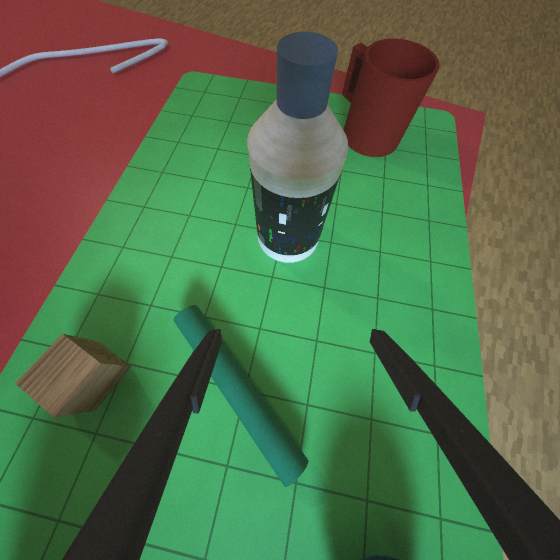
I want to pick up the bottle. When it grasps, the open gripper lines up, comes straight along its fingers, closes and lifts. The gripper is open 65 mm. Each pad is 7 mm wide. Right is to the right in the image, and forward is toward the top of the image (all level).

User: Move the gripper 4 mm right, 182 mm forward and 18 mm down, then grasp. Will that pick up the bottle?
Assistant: Yes.

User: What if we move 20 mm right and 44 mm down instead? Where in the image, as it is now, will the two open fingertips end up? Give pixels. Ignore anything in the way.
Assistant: [269, 347] and [376, 347]

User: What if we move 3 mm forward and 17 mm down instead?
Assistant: [228, 335] and [357, 335]

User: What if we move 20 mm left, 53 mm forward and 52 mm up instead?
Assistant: [138, 136] and [344, 140]

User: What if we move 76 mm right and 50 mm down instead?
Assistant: [358, 349] and [459, 349]

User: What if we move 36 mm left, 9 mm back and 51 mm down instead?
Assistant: [176, 364] and [283, 364]

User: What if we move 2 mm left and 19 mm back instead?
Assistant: [212, 382] and [371, 381]

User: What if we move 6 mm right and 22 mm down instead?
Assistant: [241, 342] and [365, 342]

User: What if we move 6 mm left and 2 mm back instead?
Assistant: [208, 340] and [358, 340]
